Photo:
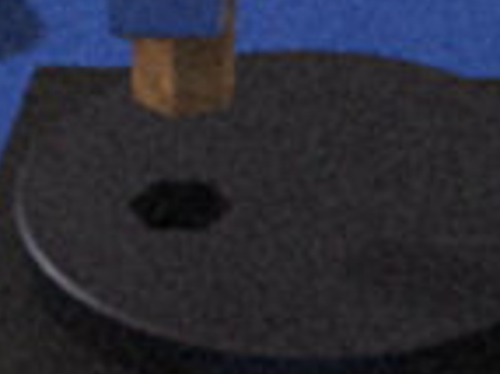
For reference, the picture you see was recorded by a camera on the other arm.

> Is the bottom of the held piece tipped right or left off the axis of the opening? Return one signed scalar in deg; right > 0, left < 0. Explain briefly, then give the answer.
Bottom at (184, 92)
10 mm back along its center line: (185, 26)
If it were straight, that would be at (182, 26)
The difference has a component of 3.0 px right
At about 7.45 px/mm, that's 3.0 / 7.45 = 0.4 mm
Its top leans asin(0.4 / 10) = 2° that way, so its bottom points left
Answer: -2
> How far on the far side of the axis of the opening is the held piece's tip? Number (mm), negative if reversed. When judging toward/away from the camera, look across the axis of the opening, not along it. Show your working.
Bottom at (184, 92), opening at (180, 205)
Gap along the axis ≈ 19.2 mm
Pushed straight in, it lands at (187, 211)
Its miss has a component of 6.4 px towards the camera
Scale that way ≈ 3.78 px/mm
Offset = 6.4 / 3.78 = 1.7 mm
Answer: -1.7
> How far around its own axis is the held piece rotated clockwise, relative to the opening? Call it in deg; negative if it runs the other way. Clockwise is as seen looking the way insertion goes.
-23
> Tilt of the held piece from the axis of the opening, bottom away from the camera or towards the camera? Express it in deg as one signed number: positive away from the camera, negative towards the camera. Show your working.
If it were straight, the held piece would be seen about 62° from end-on
It's seen about 61° from end-on
Its top leans 62 - 61 = 1° towards the camera, so its bottom points away from the camera
Answer: +1
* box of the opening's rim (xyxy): [129, 179, 232, 231]
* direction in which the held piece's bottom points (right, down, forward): [-0.03, 0.90, 0.44]
